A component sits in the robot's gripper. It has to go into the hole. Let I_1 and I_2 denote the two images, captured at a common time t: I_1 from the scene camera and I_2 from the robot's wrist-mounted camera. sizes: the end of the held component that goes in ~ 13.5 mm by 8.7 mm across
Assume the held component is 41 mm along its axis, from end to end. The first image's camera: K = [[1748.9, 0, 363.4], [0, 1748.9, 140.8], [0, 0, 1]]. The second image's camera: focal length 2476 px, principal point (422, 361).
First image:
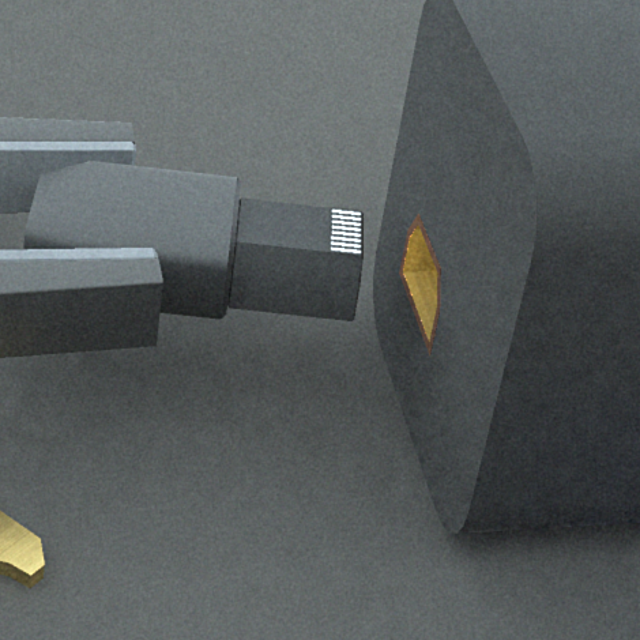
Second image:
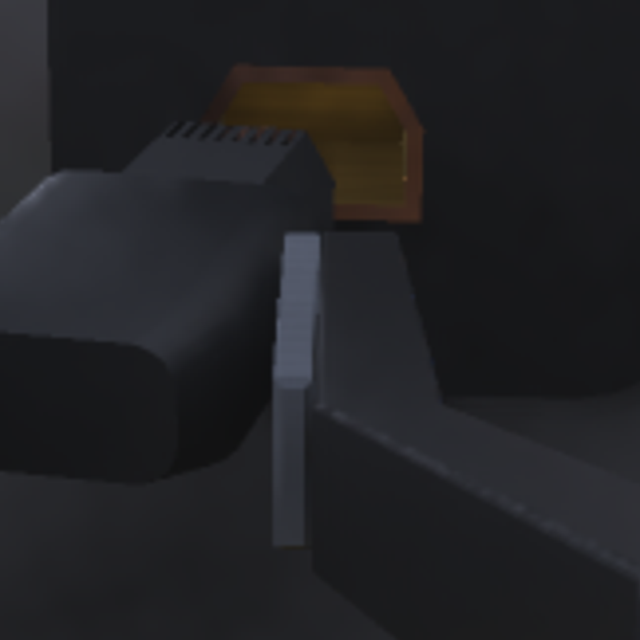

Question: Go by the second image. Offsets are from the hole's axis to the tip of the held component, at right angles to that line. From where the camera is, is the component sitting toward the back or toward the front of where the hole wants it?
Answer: back
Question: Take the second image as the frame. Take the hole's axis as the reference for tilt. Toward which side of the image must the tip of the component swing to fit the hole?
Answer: Left
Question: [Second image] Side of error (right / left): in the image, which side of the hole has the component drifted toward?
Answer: Left
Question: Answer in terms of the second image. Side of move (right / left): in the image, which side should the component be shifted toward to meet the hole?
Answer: Right
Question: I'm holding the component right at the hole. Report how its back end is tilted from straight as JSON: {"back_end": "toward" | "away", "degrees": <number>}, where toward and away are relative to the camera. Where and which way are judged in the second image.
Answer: {"back_end": "away", "degrees": 2}
